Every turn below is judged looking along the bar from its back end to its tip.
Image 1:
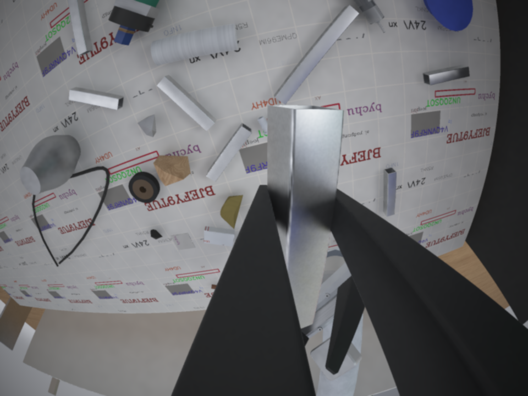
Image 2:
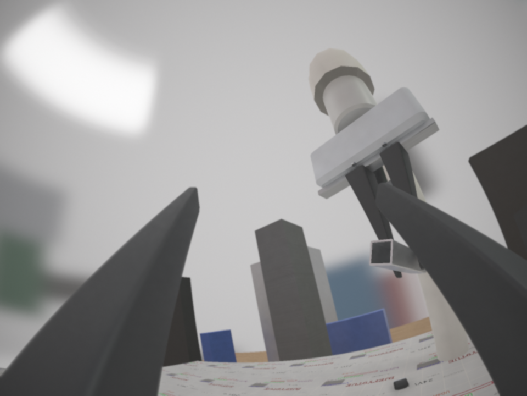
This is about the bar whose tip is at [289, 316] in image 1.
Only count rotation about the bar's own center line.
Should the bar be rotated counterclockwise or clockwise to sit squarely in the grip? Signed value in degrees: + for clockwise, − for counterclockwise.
17.7
